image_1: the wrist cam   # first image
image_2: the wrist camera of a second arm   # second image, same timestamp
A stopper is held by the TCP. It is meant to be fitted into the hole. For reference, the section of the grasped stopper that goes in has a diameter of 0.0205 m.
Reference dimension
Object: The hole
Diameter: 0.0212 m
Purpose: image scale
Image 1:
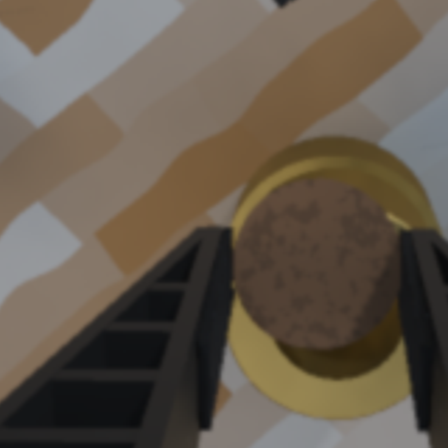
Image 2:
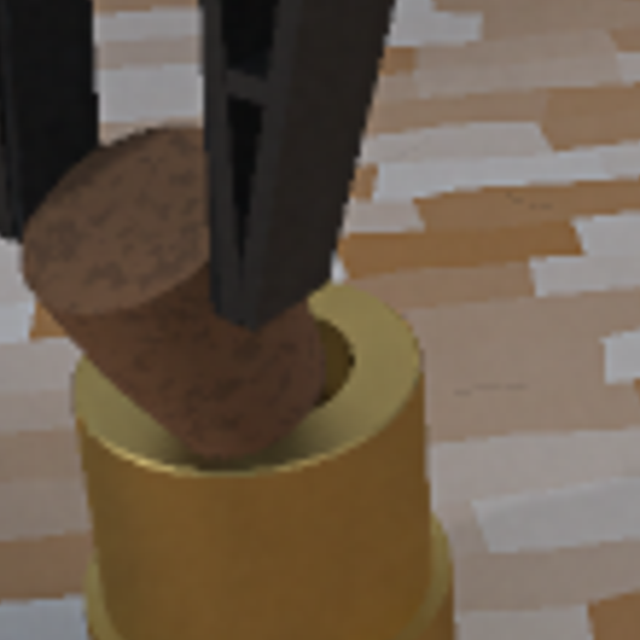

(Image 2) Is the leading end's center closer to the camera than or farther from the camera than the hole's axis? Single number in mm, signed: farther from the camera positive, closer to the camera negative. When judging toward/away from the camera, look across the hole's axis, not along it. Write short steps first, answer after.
Image 2: leading end at (248, 388), hole at (247, 365)
Image 1: leading end at (300, 280), hole at (337, 314)
Let g be the gap along the axis, d the offset away from image 2's camera, and s the offset to the right in image 2
s ≈ -0.1 mm
In image 2 it looks -2.1 mm out along the axis: 0.82 g + 0.57 d = -2.1
In image 1 it looks -5.3 mm across the axis (right is positive): 0.63 d - 0.78 s = -5.3
Solving: g = 3.4 mm, d = -8.5 mm
Final answer: -8.5
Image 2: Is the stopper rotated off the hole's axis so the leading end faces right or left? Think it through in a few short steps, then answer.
Leading end at (248, 388)
20 mm back along its center line: (158, 253)
If it were straight, that would be at (229, 207)
The difference has a component of 75.3 px left
At about 11.27 px/mm, that's 75.3 / 11.27 = 6.7 mm
Its back end leans asin(6.7 / 20) = 20° that way, so its leading end points right
Final answer: Right
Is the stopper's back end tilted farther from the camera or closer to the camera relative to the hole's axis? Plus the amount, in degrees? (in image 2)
Closer, 13 deg
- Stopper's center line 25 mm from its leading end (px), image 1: (318, 262)
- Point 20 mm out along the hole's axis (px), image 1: (339, 362)
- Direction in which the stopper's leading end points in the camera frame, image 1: [-0.12, 0.17, 0.98]
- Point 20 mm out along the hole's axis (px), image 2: (229, 191)
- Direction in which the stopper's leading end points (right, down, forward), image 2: [0.33, 0.66, 0.67]
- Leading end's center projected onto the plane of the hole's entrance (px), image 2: (251, 416)
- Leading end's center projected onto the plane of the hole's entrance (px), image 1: (300, 273)
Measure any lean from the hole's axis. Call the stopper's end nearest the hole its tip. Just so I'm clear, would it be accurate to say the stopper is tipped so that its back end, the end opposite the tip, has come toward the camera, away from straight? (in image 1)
Yes
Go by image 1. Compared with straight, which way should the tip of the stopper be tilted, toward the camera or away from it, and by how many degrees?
Toward the camera, 22°
